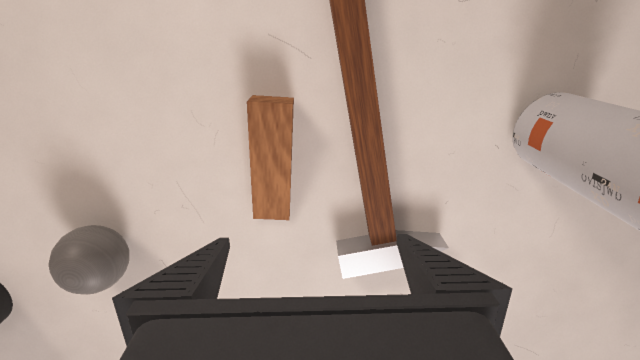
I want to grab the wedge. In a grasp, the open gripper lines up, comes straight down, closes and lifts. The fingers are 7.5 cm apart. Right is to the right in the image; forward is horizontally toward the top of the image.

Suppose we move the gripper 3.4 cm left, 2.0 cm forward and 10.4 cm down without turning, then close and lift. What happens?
It's held firmly, and lifts cleanly.
